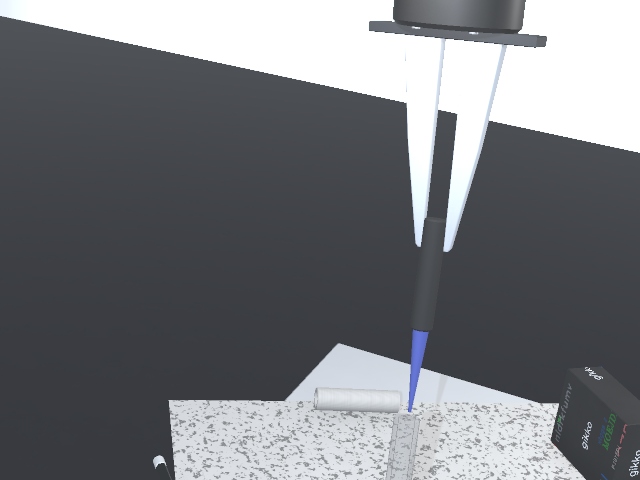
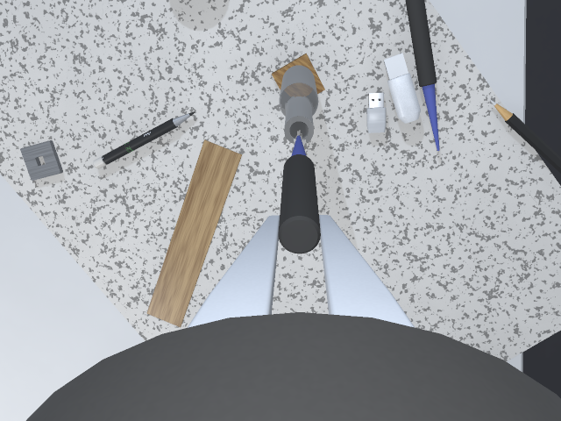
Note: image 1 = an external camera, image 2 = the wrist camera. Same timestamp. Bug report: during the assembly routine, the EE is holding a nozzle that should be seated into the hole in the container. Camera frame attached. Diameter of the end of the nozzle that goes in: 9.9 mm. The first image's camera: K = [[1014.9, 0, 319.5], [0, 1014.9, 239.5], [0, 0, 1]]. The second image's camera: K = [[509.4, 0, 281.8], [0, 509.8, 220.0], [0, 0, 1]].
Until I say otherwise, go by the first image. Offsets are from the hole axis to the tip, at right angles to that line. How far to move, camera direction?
2.4 mm toward the camera.
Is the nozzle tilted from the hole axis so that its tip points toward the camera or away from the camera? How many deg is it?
0°
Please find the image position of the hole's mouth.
(407,418)
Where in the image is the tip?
(409,411)
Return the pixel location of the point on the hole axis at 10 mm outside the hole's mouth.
(409,402)
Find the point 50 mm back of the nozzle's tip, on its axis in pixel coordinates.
(420,334)
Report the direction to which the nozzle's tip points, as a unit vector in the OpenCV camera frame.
[-0.12, 0.98, 0.17]
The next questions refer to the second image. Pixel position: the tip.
(298,137)
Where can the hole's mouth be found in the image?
(299,130)
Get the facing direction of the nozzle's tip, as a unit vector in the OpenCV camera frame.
[0.03, -0.42, 0.91]
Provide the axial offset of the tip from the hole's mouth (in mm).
3.4 mm
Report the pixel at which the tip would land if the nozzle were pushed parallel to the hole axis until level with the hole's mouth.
(298,135)
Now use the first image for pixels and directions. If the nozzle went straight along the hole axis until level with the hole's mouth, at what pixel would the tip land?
(408,417)
